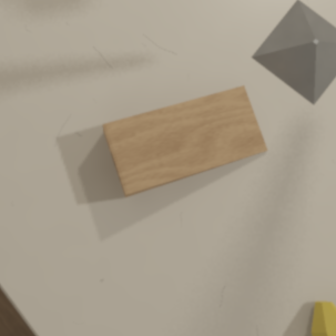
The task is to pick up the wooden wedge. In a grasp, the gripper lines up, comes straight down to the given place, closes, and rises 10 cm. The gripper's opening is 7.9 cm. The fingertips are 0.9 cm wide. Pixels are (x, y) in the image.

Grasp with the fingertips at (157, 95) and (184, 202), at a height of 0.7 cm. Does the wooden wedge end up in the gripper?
Yes.
